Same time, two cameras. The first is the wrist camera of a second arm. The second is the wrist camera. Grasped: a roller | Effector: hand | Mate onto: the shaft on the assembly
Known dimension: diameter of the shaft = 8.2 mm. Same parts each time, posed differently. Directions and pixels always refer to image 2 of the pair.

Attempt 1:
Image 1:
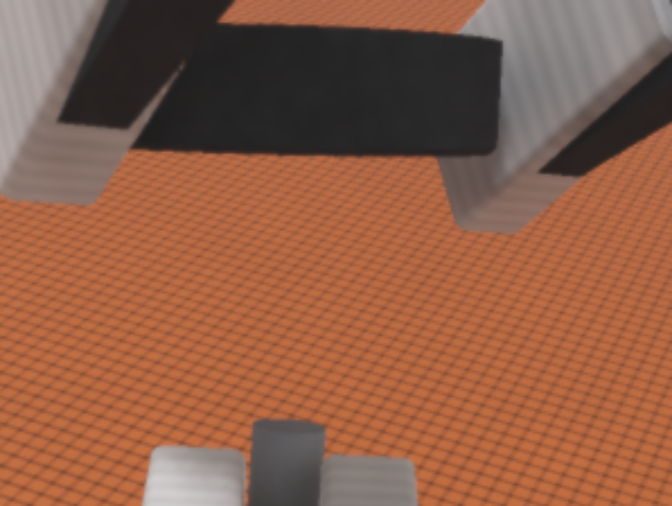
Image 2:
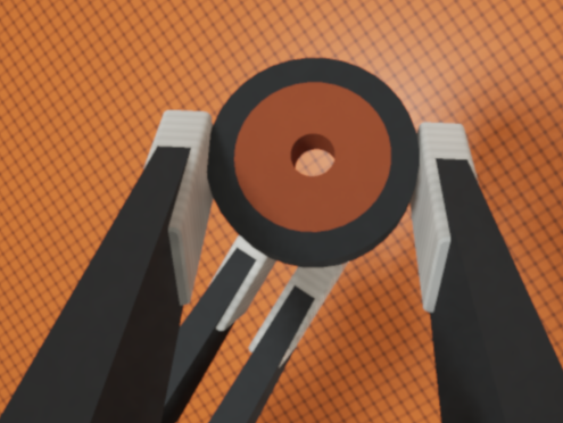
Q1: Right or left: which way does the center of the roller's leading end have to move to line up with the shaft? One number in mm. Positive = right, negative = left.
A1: 0
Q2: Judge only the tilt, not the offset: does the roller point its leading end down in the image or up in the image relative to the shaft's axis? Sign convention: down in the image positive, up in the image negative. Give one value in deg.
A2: 0.4
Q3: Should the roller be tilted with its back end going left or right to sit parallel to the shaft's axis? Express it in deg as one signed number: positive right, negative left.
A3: 4.5
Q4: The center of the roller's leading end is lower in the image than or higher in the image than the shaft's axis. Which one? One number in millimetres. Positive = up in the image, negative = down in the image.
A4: 4

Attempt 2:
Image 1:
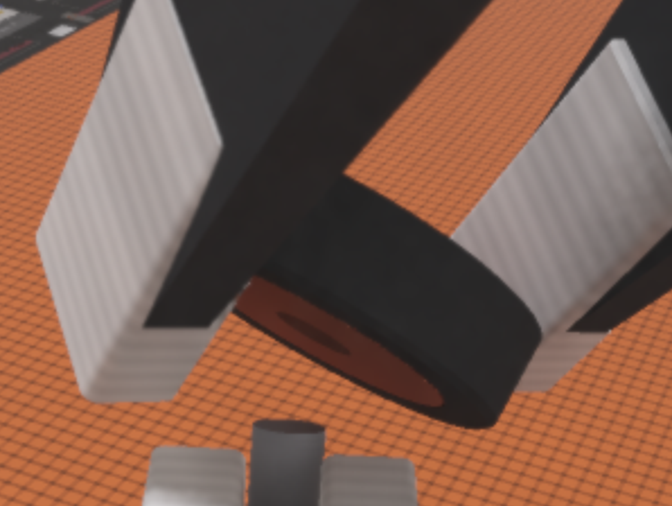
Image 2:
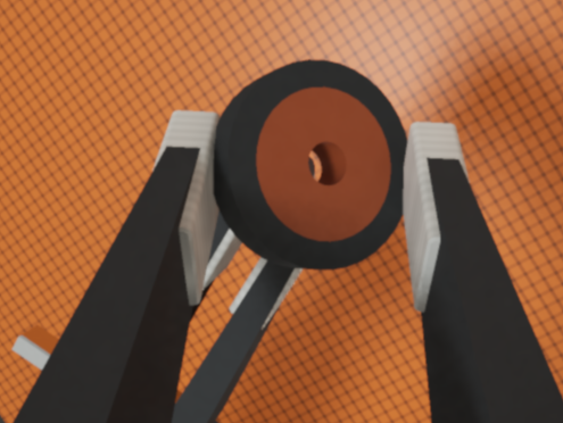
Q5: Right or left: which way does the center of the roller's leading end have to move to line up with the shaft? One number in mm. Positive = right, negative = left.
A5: -1
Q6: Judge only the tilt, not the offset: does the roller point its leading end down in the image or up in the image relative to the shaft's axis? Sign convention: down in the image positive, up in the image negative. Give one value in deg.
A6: -1.2
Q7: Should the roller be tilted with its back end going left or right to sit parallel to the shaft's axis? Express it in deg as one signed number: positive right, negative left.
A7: -28.8
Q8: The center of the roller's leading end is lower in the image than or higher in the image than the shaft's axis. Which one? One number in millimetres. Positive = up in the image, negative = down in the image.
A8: -1

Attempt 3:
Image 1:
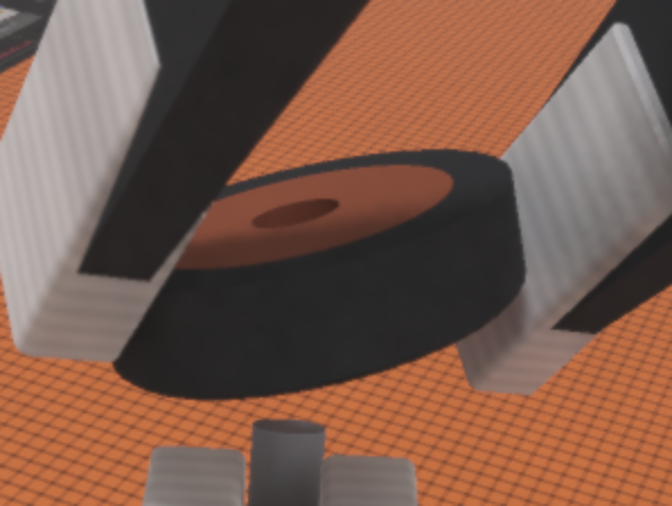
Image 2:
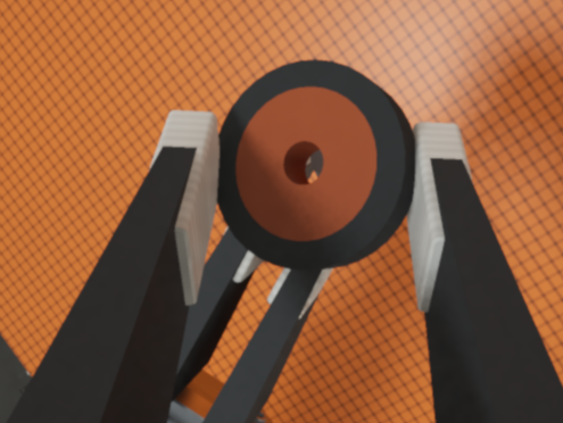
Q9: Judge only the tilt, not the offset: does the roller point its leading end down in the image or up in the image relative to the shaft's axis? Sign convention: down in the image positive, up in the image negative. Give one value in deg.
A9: -0.5
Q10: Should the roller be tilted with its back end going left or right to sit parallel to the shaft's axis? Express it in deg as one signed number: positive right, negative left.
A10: 20.7
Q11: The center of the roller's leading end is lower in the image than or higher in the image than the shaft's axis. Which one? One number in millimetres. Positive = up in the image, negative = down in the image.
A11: -4

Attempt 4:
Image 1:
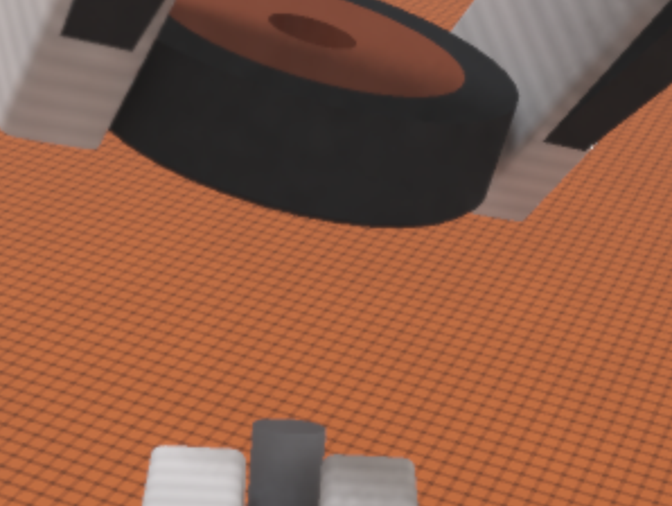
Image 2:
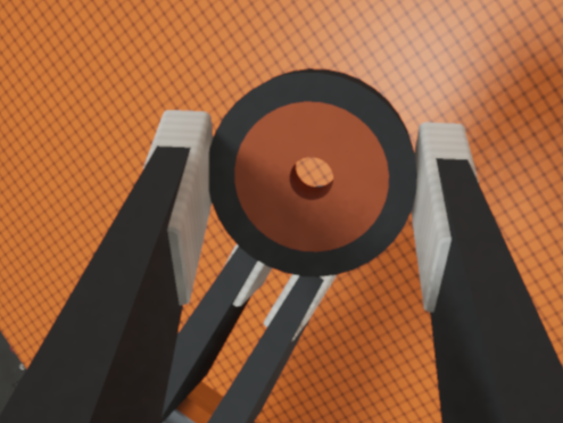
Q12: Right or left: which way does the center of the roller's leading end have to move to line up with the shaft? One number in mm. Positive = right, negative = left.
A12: 0
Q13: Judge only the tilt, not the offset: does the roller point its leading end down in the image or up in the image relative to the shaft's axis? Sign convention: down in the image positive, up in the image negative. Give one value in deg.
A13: -21.8
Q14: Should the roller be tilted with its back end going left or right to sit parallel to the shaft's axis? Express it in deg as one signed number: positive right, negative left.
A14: 2.6
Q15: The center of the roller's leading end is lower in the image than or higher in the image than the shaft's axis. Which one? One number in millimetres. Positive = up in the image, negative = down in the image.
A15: 5

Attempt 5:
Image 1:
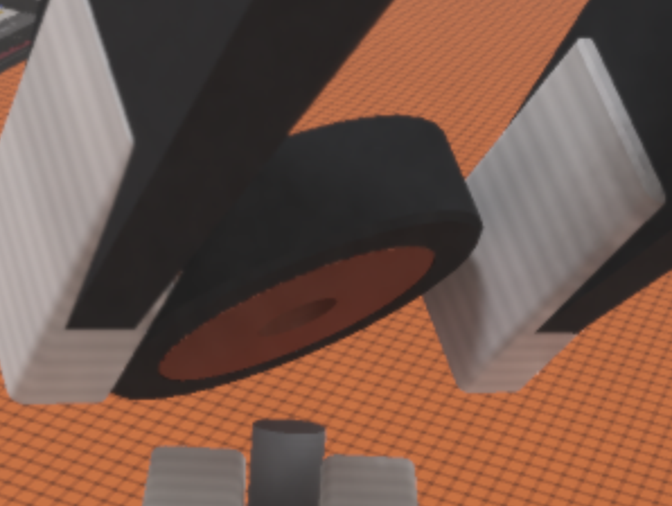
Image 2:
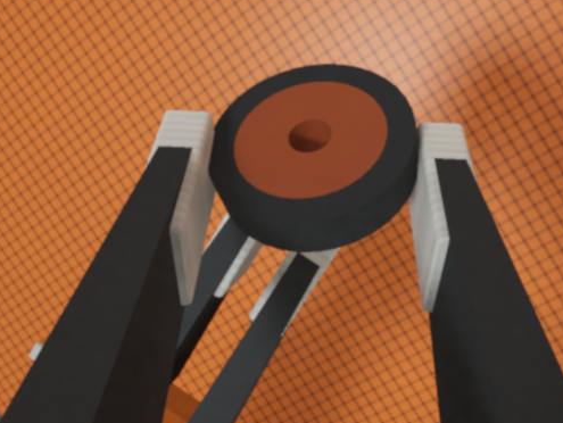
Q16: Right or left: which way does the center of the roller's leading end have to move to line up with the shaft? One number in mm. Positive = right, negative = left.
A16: 0
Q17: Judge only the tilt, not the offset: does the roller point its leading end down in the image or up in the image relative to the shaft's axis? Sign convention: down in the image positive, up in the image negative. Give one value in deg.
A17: 30.9
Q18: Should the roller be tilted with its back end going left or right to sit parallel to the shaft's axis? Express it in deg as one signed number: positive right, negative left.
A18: 11.7
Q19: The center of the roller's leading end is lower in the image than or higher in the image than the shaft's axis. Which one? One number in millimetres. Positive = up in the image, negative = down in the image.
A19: 0
